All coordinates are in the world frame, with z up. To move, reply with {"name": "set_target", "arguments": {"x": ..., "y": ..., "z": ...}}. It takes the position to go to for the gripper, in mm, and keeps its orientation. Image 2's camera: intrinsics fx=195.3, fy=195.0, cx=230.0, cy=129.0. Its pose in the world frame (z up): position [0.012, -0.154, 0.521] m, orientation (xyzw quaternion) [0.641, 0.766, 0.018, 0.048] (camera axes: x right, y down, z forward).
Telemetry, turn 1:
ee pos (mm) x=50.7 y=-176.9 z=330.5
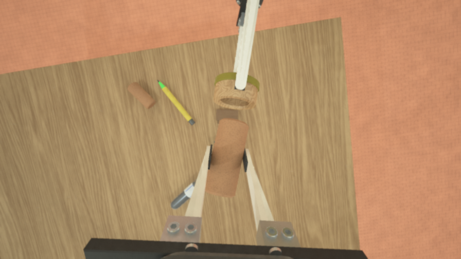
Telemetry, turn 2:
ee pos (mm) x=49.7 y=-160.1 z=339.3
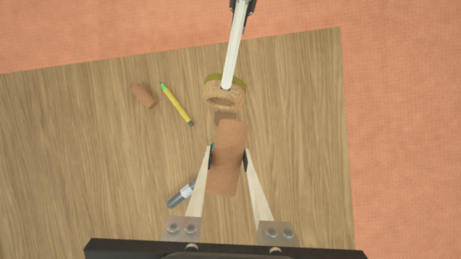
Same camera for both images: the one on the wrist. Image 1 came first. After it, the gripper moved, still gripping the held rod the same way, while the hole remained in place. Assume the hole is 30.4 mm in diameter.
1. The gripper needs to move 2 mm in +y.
{"name": "set_target", "arguments": {"x": 49.7, "y": -158.1, "z": 339.3}}
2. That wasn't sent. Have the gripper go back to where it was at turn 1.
{"name": "set_target", "arguments": {"x": 50.7, "y": -176.9, "z": 330.5}}
